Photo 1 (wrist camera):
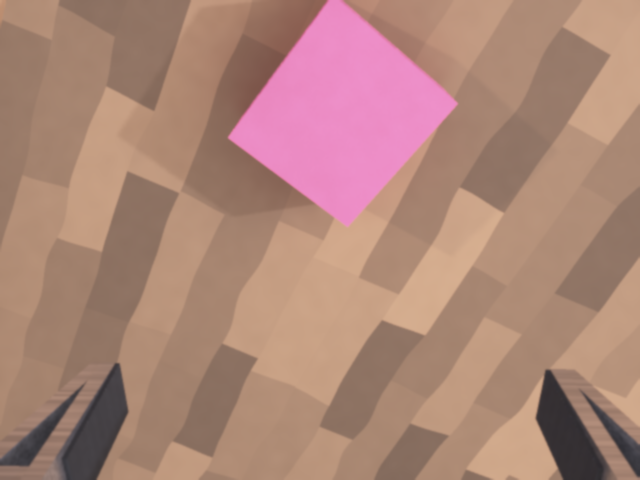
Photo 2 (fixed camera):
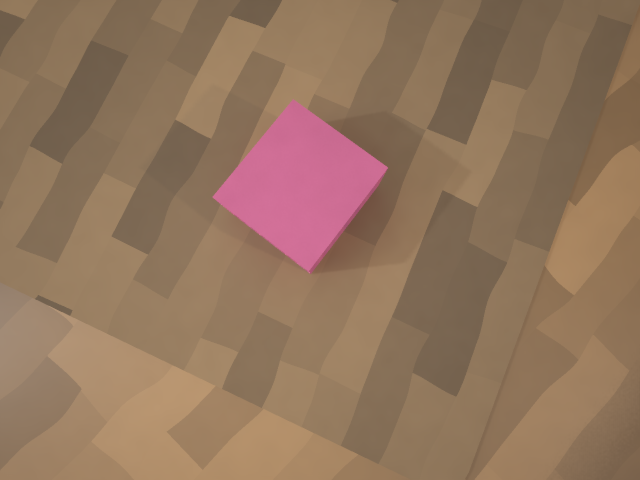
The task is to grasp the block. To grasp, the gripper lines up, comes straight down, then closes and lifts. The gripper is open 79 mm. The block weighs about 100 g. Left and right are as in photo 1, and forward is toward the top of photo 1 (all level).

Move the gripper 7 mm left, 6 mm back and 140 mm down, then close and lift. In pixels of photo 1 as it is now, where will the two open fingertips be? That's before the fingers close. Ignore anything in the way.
(220, 179) and (409, 181)

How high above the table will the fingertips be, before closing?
15 mm

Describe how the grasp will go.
It slips out as the fingers close.
